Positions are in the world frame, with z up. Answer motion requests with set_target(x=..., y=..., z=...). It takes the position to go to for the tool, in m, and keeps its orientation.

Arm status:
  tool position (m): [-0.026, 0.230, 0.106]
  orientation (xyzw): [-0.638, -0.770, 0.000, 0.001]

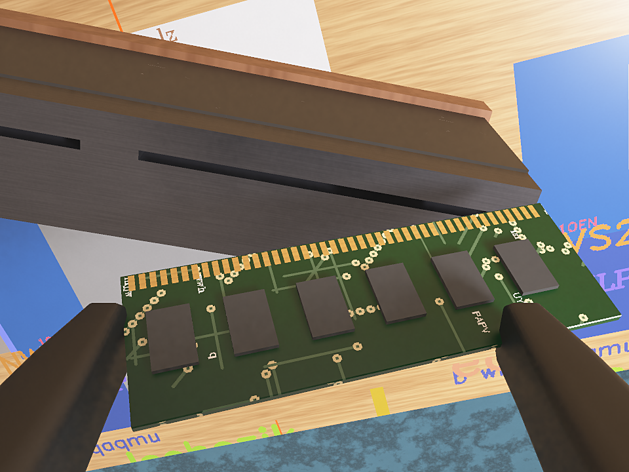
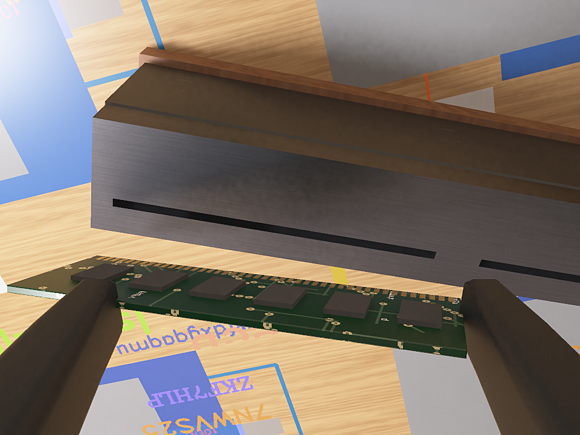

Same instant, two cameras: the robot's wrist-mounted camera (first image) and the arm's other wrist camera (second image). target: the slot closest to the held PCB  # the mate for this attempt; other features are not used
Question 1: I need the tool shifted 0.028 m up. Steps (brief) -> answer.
Now at [-0.026, 0.230, 0.106]
Move by [0.000, 0.000, 0.028]
x: -0.026 + 0.000 = -0.026
y: 0.230 + 0.000 = 0.230
z: 0.106 + 0.028 = 0.134
So: set_target(x=-0.026, y=0.230, z=0.134)
